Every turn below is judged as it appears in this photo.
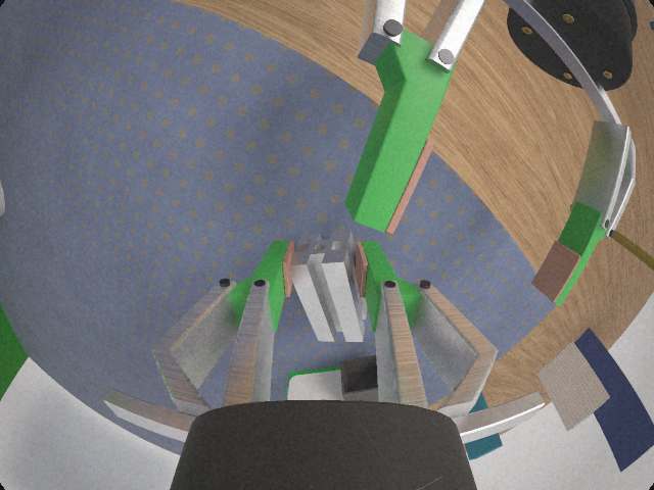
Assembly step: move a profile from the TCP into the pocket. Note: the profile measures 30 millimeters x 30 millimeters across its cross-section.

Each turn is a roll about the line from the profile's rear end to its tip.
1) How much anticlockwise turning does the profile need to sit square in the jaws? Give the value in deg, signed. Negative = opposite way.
12
